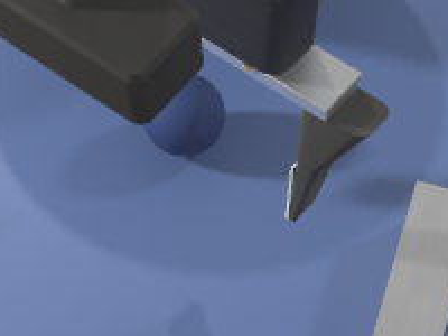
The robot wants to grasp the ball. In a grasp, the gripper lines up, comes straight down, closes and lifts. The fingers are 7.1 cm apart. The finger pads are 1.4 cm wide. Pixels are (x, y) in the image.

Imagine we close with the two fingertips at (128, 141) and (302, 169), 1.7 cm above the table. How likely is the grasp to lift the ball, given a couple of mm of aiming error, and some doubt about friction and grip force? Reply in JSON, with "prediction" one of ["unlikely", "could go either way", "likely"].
{"prediction": "unlikely"}
